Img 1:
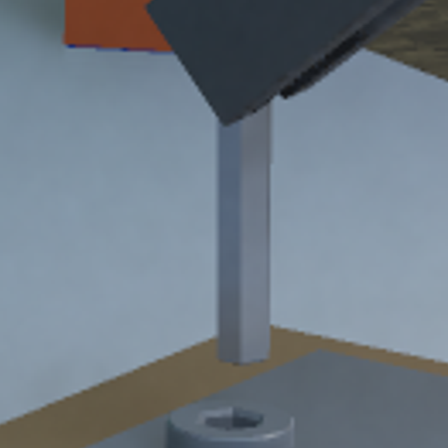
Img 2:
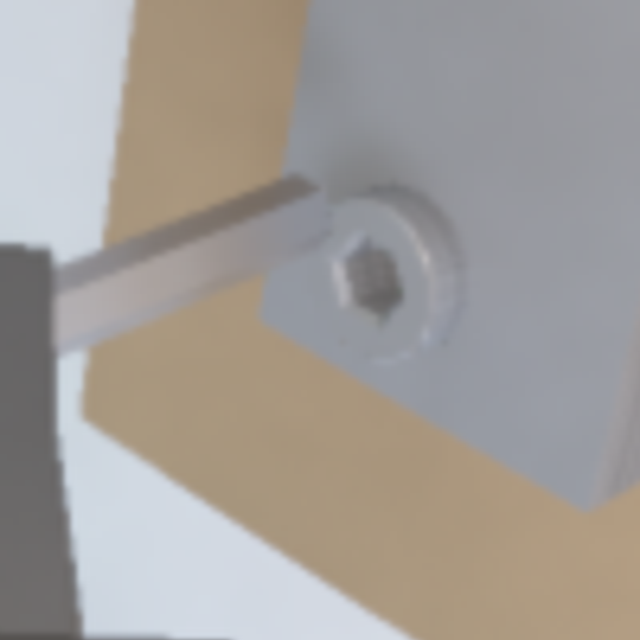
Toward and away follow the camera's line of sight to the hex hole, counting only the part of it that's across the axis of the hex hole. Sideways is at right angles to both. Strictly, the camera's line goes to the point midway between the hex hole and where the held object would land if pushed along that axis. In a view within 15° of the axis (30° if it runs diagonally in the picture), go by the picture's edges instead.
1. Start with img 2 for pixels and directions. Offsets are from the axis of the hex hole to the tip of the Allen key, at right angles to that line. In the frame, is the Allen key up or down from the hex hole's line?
It's up from the line in the frame.
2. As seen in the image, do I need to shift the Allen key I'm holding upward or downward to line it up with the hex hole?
downward
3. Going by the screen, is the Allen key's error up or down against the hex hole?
The error is up on the screen.
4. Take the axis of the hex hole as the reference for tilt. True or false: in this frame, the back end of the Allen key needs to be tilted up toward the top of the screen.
True
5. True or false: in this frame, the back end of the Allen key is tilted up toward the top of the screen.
False
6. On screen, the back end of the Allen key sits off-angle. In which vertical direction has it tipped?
Down
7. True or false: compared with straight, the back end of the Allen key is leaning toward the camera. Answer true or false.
false
